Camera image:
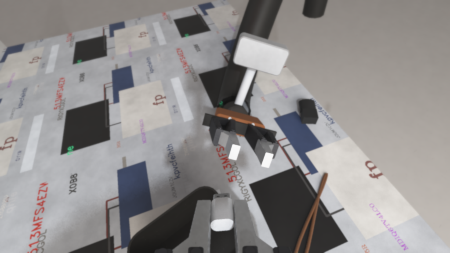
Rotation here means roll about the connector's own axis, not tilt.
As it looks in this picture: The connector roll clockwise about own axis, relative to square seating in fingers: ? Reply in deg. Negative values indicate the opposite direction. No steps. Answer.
-5
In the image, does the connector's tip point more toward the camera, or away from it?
away
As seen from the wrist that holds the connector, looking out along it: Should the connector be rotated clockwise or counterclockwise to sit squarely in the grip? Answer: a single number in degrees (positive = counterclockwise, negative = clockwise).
-5
